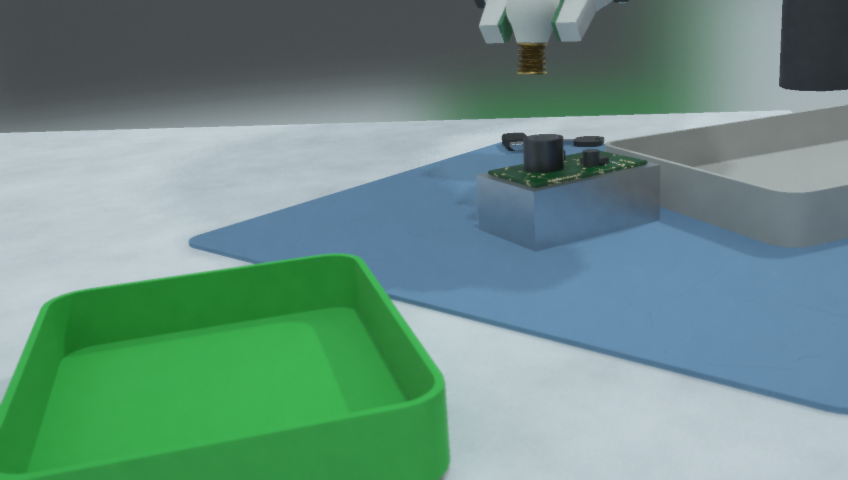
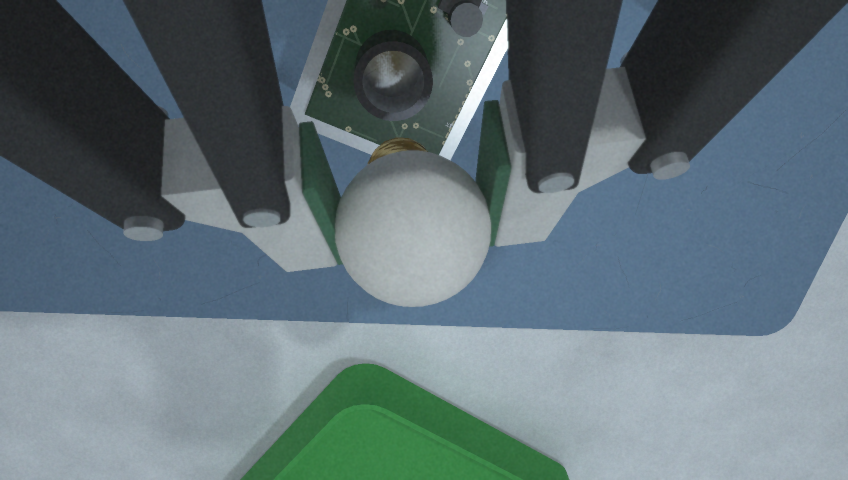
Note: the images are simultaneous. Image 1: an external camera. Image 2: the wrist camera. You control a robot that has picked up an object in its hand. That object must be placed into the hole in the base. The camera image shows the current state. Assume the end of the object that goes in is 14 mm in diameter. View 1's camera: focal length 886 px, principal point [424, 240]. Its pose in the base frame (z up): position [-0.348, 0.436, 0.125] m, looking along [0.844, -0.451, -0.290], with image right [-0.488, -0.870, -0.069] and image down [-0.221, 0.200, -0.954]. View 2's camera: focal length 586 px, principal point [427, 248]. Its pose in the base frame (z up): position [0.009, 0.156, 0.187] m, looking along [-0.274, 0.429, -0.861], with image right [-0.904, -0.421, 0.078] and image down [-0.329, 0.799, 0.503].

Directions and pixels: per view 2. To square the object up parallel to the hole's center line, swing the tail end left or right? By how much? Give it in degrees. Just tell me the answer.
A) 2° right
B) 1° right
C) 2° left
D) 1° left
C

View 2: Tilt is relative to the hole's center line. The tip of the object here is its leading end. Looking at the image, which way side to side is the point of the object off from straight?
Left

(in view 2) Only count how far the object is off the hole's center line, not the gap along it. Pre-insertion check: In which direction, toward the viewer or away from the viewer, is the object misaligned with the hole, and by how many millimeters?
Away from the viewer, 9.5 mm

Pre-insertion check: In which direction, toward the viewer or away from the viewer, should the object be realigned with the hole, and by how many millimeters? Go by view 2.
Toward the viewer, 9.5 mm

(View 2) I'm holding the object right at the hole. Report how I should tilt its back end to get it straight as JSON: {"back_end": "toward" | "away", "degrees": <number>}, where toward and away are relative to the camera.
{"back_end": "away", "degrees": 4}

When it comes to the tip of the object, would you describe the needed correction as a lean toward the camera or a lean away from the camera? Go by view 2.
Toward
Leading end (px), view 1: [531, 73]
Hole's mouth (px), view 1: [543, 137]
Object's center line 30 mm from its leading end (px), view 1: [533, 5]
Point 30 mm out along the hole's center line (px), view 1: [541, 73]
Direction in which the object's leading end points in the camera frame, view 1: [0.00, 0.97, 0.25]
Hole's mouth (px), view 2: [393, 82]
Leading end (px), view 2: [400, 169]
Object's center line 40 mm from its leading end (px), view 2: [419, 259]
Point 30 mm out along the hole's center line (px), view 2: [397, 122]
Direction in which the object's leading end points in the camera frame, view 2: [-0.11, -0.44, 0.89]
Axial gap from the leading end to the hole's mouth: 31.4 mm
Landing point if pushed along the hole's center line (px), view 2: [395, 121]
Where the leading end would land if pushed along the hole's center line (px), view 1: [533, 141]
